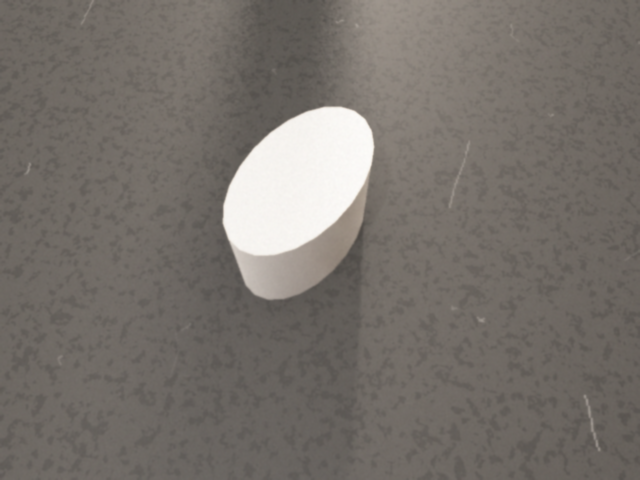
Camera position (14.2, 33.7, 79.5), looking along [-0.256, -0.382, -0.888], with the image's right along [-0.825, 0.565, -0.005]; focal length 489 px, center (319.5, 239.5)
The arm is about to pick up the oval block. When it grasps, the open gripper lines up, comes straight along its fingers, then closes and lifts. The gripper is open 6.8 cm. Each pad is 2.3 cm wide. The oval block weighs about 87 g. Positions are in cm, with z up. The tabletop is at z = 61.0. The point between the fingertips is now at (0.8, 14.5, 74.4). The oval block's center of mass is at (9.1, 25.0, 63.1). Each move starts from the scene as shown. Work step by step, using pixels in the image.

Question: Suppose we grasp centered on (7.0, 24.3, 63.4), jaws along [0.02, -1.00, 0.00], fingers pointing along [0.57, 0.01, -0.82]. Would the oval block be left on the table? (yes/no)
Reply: Open fingertips: (290, 112) and (391, 223)
Their height above the table: 2.4 cm
Way in: clear.
The fingers overlap it by 2.1 cm from their tips.
Width at the pads: 4.0 cm
Once gripped, the pads press on it about 15° from head-on.
Weight: about 87 g
Center of mass: (303, 205)
The pads can hold that.
Answer: no

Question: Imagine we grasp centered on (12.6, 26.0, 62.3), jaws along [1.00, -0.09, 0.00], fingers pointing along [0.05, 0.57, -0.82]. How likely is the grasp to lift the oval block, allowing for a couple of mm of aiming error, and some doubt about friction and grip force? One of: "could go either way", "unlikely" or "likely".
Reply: Open fingertips: (159, 320) and (321, 239)
Their height above the table: 1.3 cm
Way in: a finger hits the oval block at (293, 129).
Answer: unlikely

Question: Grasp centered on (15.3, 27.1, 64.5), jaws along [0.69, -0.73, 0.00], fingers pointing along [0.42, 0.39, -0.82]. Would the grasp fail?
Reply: Open fingertips: (79, 301) and (281, 344)
Their height above the table: 3.5 cm
Way in: clear.
Between the pads: nothing. They close 0.6 cm to the side of it.
Answer: Yes.
